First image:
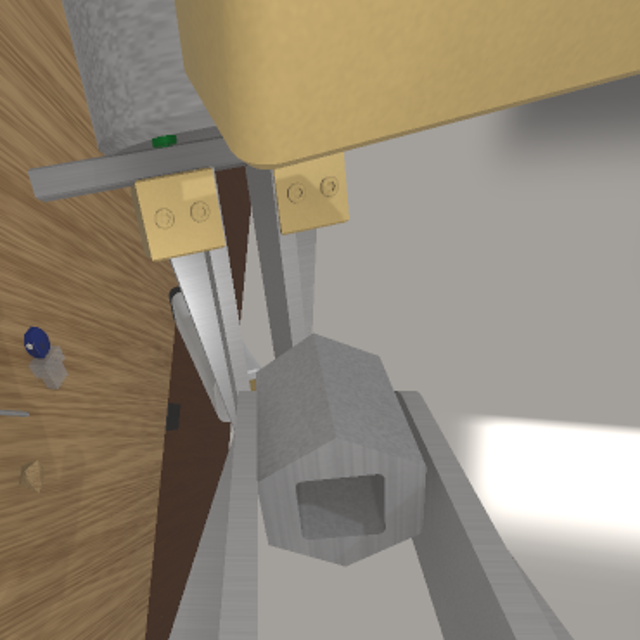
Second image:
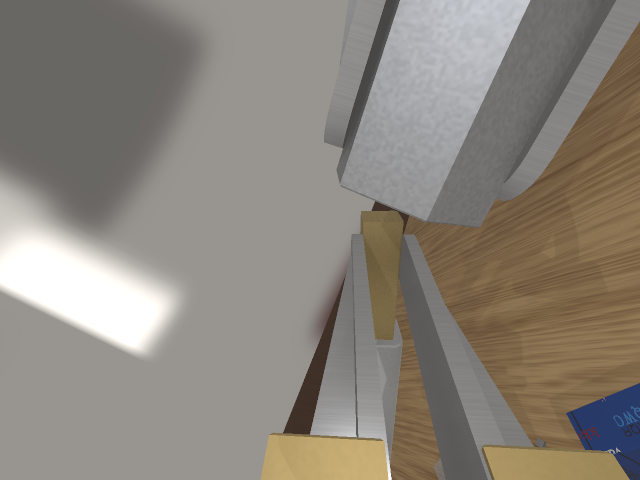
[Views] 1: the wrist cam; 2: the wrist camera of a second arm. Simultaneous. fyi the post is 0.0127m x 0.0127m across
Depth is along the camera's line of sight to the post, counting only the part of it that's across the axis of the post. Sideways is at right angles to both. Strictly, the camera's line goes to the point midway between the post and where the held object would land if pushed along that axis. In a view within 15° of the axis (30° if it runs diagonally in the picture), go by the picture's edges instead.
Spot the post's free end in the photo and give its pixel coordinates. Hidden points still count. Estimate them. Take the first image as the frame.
(290, 482)

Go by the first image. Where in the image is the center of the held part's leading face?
(318, 392)

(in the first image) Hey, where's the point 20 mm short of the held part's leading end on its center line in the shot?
(331, 455)

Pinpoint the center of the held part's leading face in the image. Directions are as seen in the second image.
(400, 197)

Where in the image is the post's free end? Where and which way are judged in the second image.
(381, 216)

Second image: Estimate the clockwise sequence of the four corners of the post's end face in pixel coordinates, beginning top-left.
(360, 210), (396, 210), (404, 221), (363, 221)

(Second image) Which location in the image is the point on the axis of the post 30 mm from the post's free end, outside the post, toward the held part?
(386, 118)

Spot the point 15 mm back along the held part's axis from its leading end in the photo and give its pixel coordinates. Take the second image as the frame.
(435, 112)

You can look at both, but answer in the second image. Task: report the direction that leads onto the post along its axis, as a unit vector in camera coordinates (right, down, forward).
[0.03, 0.93, 0.37]

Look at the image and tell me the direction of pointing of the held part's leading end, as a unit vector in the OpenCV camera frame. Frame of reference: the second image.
[-0.28, 0.88, 0.38]

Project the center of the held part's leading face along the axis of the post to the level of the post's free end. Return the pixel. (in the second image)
(394, 271)

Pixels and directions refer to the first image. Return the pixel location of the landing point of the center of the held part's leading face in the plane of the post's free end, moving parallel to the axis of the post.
(291, 359)

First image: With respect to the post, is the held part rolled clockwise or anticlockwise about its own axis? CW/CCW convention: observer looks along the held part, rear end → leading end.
Anticlockwise

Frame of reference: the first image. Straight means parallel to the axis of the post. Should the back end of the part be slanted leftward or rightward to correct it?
It should be slanted rightward.

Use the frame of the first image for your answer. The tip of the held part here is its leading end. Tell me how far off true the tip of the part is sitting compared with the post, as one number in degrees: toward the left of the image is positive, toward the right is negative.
-16°

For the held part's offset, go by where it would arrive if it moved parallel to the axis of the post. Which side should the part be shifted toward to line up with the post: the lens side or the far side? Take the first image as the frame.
the far side

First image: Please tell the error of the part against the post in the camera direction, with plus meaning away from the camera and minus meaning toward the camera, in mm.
-35.2 mm

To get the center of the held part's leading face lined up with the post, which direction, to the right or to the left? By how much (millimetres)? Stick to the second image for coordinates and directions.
4.2 mm left

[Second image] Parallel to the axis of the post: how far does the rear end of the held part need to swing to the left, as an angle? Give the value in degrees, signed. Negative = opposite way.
18
